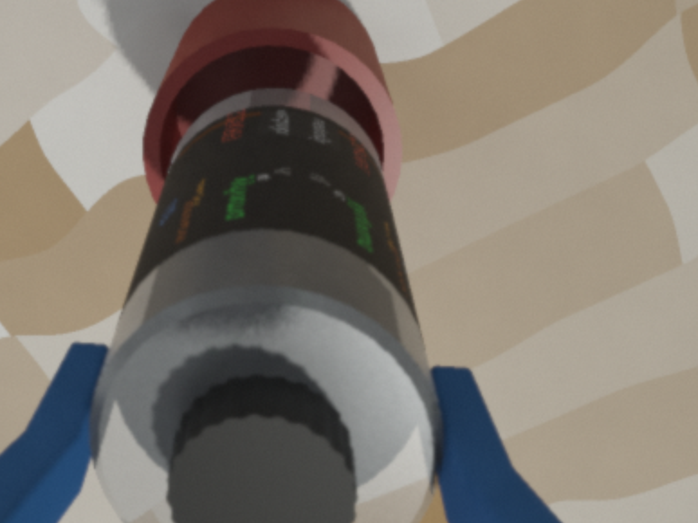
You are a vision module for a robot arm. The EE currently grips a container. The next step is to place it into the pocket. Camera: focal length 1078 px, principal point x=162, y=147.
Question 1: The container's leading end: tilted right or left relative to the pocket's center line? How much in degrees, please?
0°

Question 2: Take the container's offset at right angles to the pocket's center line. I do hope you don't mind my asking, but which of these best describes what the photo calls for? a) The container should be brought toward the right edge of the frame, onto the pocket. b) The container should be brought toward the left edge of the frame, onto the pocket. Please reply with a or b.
b

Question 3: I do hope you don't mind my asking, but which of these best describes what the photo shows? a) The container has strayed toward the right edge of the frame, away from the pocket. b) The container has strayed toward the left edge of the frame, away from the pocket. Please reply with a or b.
a

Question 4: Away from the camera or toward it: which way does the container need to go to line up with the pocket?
toward

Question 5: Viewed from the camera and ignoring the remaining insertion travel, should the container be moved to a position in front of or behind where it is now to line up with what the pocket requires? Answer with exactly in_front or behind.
in_front

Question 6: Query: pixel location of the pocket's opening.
x=270, y=155

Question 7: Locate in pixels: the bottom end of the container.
x=274, y=189

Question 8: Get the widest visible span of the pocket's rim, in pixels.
225

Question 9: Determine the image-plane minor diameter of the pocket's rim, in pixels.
211

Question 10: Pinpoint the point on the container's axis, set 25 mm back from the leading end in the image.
x=273, y=224

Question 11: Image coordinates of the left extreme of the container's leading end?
x=175, y=184

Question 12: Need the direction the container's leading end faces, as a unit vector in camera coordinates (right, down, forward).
[0.11, -0.31, 0.94]

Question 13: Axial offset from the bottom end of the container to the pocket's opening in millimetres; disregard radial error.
19.2 mm

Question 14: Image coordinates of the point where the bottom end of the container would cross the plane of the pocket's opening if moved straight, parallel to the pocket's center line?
x=275, y=166

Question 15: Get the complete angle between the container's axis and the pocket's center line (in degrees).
0
